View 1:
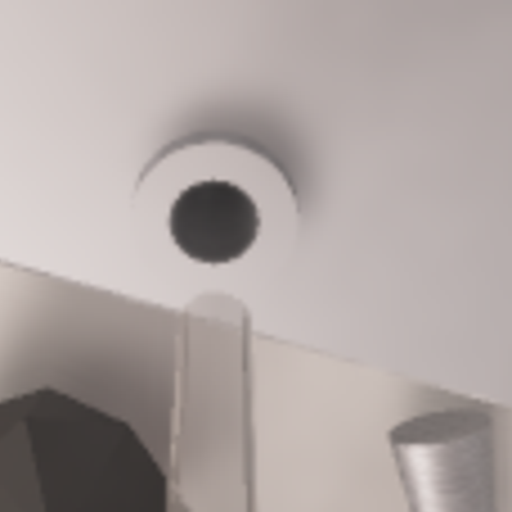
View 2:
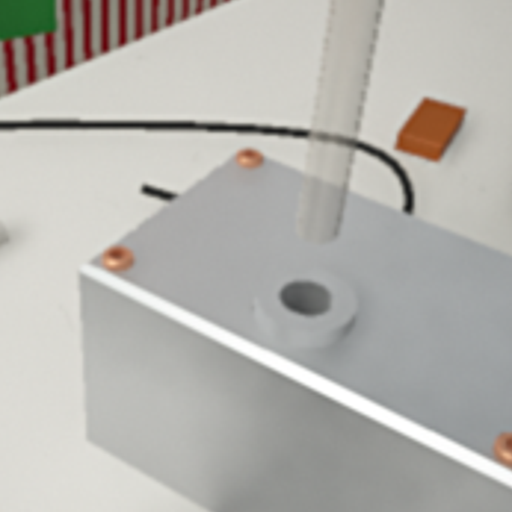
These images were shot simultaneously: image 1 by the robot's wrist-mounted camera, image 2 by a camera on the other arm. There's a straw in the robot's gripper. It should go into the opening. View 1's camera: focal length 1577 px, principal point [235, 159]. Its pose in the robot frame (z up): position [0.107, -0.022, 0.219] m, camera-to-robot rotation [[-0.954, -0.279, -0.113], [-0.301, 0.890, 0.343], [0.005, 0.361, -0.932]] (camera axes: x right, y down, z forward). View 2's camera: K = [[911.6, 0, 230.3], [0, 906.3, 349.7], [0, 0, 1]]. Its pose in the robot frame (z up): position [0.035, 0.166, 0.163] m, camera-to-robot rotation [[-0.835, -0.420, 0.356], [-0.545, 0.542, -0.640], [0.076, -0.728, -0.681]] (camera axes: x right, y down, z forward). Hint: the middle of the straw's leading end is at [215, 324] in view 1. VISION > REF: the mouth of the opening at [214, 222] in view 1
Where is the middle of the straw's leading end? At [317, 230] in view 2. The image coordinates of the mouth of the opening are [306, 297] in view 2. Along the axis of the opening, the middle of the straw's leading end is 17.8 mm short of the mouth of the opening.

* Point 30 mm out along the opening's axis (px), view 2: [331, 157]
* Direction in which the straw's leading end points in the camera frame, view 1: [-0.01, -0.36, 0.93]
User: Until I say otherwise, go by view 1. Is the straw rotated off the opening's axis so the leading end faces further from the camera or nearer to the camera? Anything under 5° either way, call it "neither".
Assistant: neither
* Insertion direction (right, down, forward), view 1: [-0.01, -0.36, 0.93]
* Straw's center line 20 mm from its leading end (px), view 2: [335, 125]
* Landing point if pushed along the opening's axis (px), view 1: [216, 251]
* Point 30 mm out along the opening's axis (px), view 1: [211, 349]
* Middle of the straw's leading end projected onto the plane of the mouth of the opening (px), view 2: [303, 310]
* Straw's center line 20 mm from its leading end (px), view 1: [213, 426]
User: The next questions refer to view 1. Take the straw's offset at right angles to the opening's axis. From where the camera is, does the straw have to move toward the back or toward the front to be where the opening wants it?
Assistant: front
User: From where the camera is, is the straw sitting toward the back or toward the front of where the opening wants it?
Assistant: back
